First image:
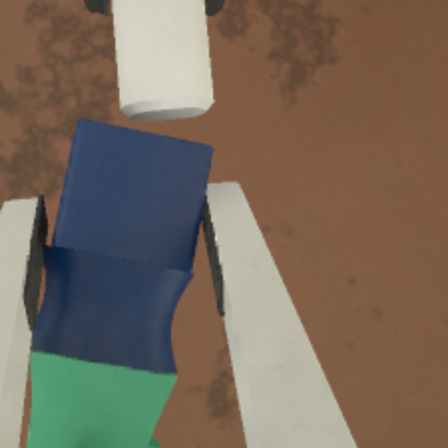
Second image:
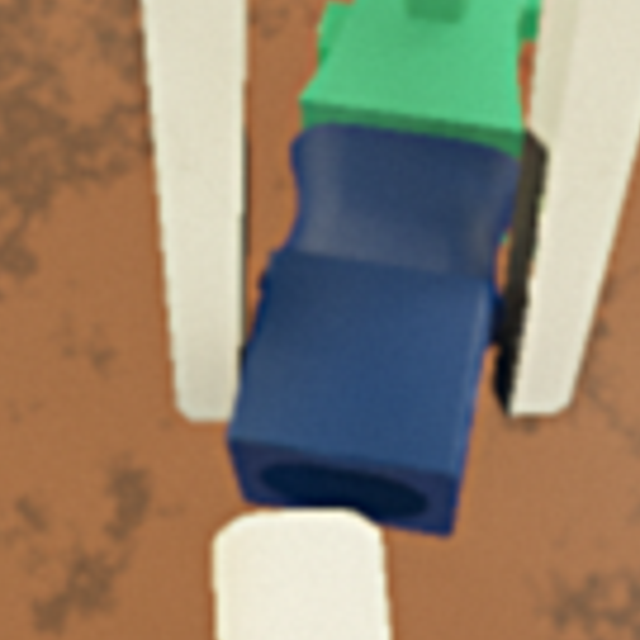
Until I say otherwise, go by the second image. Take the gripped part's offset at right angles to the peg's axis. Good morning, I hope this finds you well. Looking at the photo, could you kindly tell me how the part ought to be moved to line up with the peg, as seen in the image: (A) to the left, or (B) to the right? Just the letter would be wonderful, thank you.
A
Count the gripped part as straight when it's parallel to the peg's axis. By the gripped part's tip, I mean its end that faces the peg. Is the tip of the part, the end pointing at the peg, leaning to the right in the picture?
No
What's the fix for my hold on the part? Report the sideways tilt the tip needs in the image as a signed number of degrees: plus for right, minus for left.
15°
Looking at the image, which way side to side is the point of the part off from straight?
Left
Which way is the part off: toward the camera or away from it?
Away from the camera, 2.0 mm.
